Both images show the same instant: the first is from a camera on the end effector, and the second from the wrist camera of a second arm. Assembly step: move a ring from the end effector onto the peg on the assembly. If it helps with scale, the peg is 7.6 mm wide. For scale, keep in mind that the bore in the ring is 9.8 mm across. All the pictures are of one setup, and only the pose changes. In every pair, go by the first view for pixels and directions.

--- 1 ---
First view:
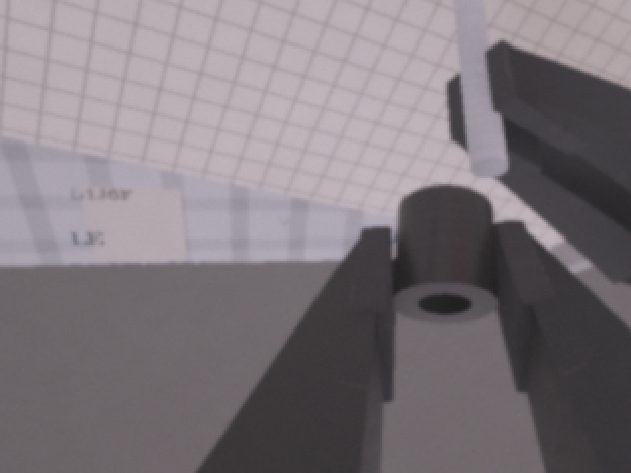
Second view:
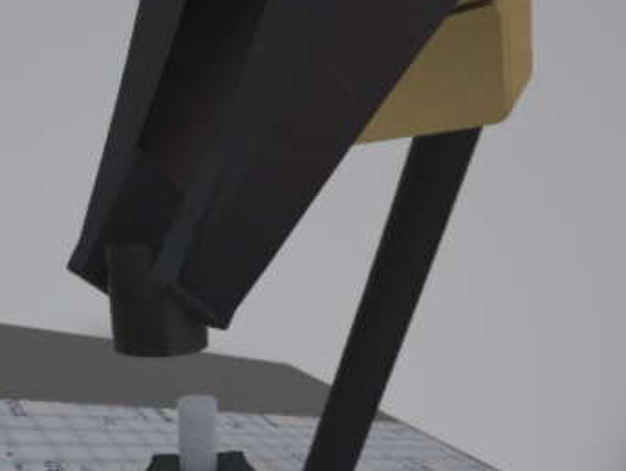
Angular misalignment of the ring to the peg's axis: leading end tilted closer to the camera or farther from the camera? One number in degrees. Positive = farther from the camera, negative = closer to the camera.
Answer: 2
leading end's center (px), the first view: (446, 210)

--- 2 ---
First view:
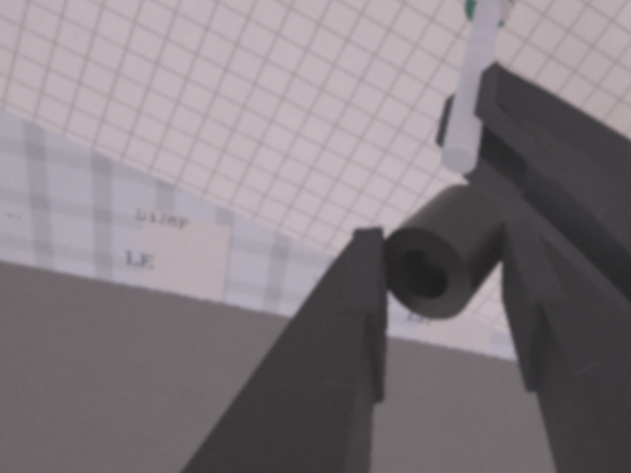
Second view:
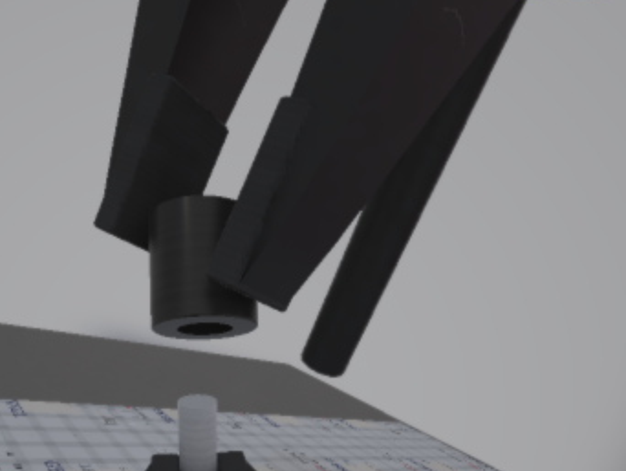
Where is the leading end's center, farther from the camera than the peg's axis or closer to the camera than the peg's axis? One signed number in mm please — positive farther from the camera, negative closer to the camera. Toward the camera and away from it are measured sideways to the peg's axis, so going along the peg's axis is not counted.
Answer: 2.3
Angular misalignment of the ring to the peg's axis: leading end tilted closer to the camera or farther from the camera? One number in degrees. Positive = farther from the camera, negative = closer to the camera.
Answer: 17
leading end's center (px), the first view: (470, 225)
